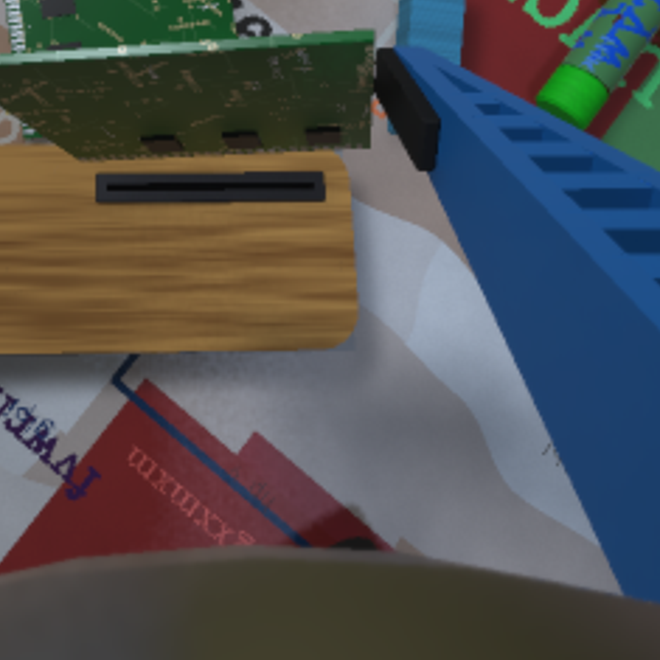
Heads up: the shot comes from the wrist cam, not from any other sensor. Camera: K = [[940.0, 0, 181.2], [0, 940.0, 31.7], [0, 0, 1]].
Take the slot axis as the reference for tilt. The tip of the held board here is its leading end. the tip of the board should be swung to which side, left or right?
left
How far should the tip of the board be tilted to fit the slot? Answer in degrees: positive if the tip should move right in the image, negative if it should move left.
-12°
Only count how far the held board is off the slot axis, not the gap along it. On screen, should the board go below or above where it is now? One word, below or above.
above
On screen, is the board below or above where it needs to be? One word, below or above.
below
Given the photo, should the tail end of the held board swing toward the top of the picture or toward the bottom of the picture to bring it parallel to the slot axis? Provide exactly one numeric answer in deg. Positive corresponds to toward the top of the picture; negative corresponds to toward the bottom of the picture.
0
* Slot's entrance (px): (211, 186)
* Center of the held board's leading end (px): (221, 151)
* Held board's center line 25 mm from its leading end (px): (201, 121)
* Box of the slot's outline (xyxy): [108, 182, 313, 191]
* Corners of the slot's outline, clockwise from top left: (108, 183), (312, 182), (313, 189), (108, 191)
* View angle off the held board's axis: 14°
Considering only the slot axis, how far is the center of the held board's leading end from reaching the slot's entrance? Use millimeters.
Can't tell exactly from nearly end-on: about 69 to 96 mm. A look from the side would settle it.
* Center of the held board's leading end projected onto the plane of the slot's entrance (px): (202, 208)
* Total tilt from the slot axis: 12°
